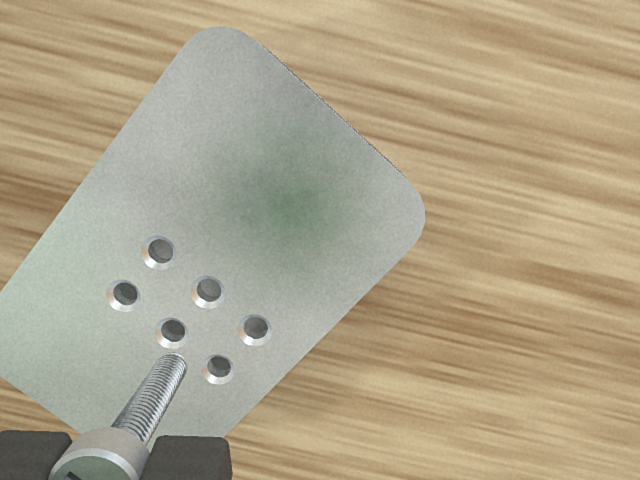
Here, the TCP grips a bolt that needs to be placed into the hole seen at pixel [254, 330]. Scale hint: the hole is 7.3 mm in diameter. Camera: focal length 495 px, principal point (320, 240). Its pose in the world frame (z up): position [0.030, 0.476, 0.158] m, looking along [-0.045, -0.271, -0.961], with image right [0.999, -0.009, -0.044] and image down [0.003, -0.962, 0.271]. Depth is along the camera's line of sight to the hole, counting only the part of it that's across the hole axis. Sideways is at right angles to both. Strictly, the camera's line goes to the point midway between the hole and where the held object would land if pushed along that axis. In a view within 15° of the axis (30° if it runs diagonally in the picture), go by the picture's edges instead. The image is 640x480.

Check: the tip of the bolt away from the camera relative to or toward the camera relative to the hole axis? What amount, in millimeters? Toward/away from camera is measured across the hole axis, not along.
Toward, 10.9 mm
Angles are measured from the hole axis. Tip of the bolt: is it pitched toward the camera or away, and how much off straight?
Away, 6°
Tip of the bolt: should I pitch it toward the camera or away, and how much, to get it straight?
Toward, 6°
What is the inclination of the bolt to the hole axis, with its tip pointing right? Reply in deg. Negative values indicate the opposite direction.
-1
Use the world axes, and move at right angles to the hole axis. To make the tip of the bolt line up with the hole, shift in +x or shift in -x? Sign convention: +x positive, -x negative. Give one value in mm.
7.0
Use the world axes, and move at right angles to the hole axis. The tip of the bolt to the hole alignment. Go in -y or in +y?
-y
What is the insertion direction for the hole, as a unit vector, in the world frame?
[0.00, 0.00, -1.00]
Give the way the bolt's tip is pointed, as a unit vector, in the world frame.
[-0.07, -0.09, -0.99]
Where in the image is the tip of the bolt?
(172, 365)
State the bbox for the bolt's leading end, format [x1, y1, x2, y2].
[157, 351, 187, 380]
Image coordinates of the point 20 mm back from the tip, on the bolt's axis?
(136, 422)
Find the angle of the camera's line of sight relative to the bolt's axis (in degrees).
29°
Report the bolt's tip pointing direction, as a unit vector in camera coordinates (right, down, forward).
[-0.02, -0.18, 0.98]
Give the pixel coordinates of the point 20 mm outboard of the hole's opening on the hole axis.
(241, 365)
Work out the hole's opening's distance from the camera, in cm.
14.8 cm
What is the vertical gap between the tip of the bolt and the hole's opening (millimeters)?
47.7 mm
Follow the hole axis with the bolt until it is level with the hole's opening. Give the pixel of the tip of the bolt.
(228, 279)
